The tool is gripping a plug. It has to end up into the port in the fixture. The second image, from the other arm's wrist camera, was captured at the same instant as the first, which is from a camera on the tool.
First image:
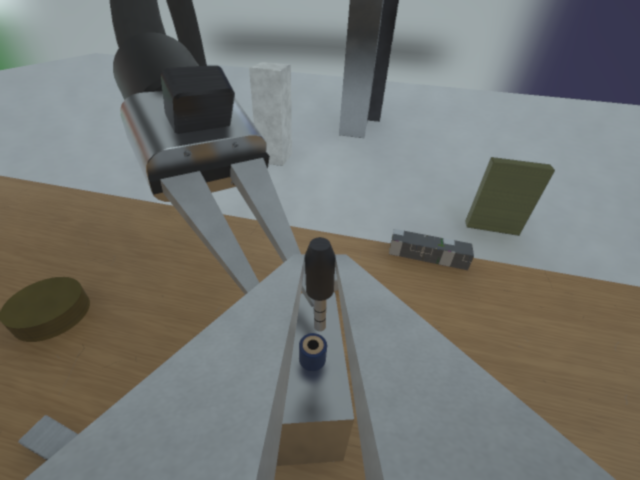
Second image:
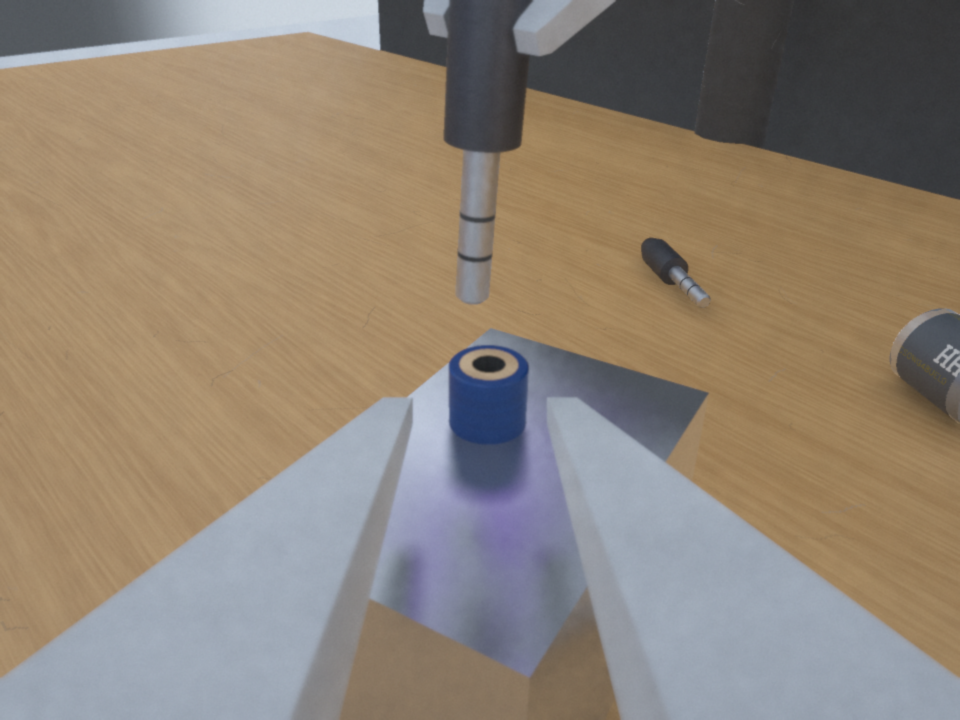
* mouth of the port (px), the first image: (313, 344)
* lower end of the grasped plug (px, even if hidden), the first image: (319, 327)
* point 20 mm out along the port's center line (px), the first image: (314, 322)
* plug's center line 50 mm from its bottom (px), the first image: (319, 258)
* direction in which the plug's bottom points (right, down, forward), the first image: [0.00, 0.77, 0.64]
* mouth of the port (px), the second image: (488, 364)
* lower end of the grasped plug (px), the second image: (471, 299)
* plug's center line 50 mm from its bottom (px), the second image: (491, 13)
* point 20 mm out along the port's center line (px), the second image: (491, 271)
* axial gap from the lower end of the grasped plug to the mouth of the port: 13.9 mm
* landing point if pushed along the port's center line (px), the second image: (471, 362)
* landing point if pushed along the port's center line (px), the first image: (318, 342)
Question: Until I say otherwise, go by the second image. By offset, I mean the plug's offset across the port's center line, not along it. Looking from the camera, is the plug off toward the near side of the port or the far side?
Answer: Far side
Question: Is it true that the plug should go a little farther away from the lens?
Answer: No
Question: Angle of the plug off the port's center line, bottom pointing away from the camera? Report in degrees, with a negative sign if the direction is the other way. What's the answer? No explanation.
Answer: 0
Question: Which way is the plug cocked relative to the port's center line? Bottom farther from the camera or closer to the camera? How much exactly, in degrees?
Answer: 0°
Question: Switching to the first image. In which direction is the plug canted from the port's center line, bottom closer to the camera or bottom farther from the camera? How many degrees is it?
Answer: farther, 2°
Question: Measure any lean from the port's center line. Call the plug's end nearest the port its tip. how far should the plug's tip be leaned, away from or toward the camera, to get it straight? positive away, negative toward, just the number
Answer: -2°
